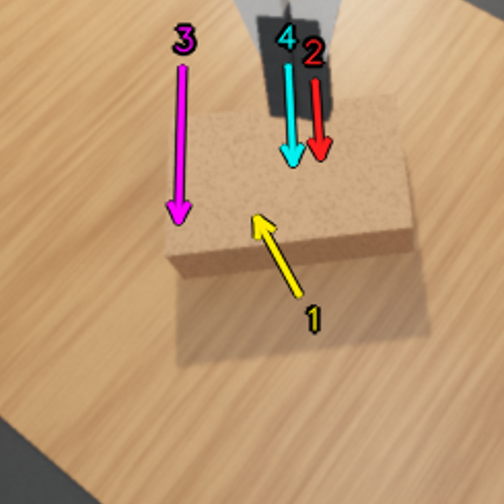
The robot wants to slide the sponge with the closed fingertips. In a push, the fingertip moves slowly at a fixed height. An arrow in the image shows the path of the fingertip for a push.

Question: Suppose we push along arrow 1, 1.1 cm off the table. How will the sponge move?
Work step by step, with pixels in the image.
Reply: The push goes from (298, 294) to (257, 218).
In the image, it goes mostly up.
The center of mass is at (291, 184).
The push's line passes left of the center of mass.
Pushing up, left of the center of mass, turns it clockwise.
Answer: It slides, and turns clockwise by about 20° (seen from above).
